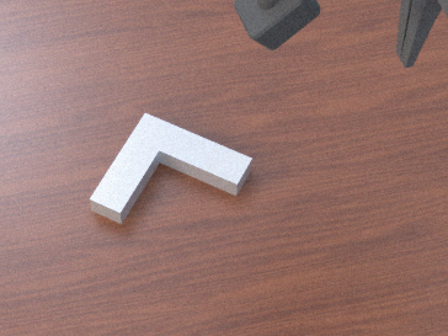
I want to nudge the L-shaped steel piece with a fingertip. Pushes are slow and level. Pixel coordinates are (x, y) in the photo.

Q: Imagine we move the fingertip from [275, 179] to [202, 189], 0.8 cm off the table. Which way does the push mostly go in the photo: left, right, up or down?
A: left

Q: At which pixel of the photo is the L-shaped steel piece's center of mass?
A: [164, 164]

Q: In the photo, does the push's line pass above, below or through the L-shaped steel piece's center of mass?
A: Below it

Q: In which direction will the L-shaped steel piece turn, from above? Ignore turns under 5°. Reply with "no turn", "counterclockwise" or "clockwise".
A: clockwise
